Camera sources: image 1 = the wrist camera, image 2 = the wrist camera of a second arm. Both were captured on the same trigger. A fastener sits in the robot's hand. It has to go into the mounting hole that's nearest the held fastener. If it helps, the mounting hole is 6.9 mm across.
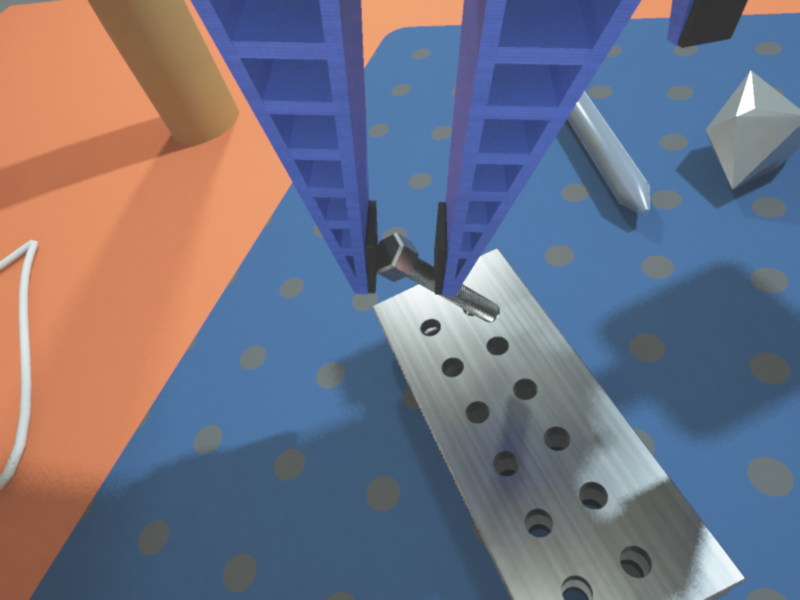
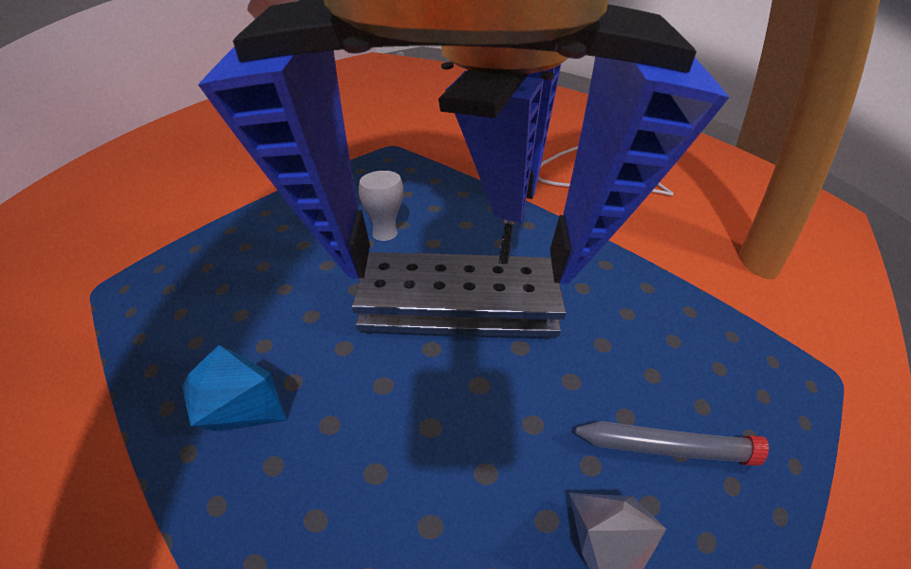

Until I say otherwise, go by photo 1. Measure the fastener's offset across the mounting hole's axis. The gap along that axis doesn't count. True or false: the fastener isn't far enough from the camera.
False
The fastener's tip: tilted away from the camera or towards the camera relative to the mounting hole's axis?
away
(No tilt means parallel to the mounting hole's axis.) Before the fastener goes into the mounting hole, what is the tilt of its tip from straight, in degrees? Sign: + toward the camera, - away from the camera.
-6°
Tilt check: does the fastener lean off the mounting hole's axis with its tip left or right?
right
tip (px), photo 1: x=491, y=313
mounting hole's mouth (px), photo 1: x=497, y=345
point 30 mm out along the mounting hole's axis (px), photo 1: x=488, y=286
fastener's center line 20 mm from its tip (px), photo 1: x=446, y=287
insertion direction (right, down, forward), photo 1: [0.22, 0.59, 0.78]
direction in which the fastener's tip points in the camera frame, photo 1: [0.69, 0.35, 0.63]
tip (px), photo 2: x=503, y=264
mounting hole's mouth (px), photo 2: x=499, y=287
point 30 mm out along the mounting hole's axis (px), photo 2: x=504, y=243
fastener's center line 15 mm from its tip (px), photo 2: x=507, y=236
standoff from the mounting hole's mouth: 16.6 mm
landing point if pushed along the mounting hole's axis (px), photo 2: x=500, y=287
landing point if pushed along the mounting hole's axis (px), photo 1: x=496, y=344
